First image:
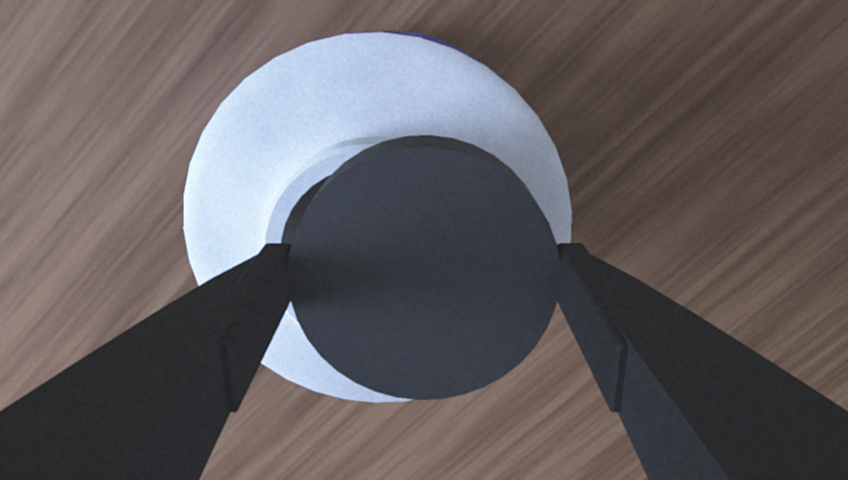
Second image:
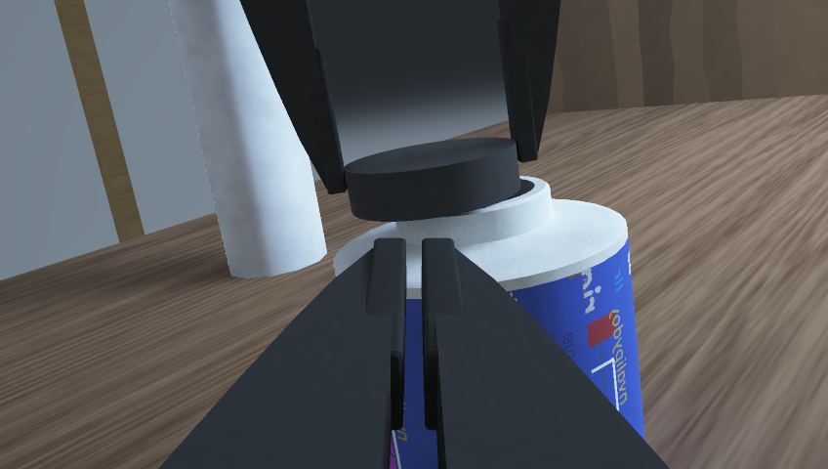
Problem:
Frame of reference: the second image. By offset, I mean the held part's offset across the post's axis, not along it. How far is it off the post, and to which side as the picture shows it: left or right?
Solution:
10.9 mm to the left
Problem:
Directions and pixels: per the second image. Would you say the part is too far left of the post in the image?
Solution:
Yes
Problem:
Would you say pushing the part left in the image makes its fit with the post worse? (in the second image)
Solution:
Yes
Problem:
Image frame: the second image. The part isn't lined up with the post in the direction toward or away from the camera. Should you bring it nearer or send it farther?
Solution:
Farther
